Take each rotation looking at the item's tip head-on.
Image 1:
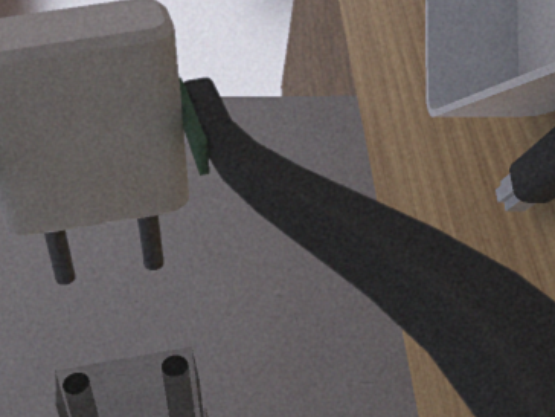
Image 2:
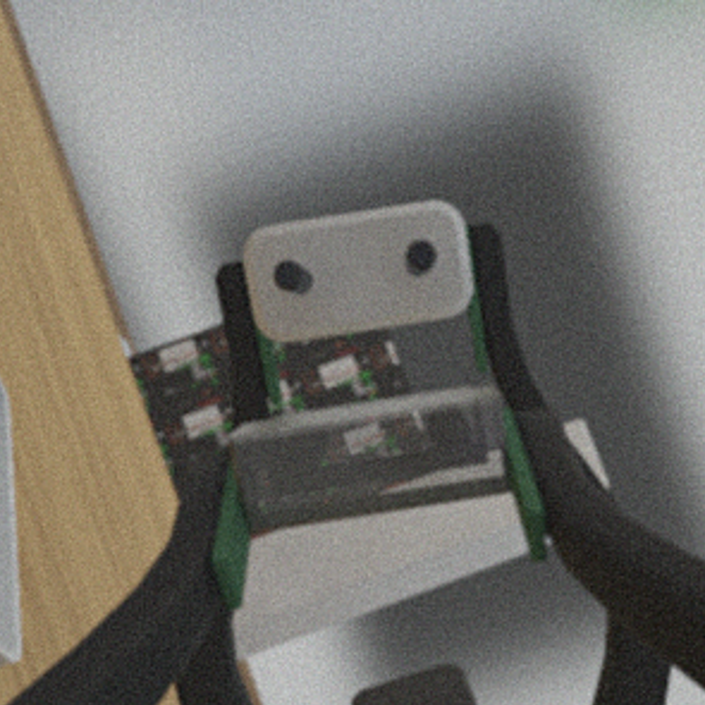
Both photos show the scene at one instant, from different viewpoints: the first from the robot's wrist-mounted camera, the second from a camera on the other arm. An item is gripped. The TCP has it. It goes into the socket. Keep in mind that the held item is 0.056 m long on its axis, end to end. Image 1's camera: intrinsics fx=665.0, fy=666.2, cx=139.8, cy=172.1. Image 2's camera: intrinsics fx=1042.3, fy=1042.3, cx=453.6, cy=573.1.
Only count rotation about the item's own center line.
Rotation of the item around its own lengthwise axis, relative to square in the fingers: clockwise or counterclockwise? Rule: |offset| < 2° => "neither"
neither
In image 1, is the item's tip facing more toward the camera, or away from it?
away
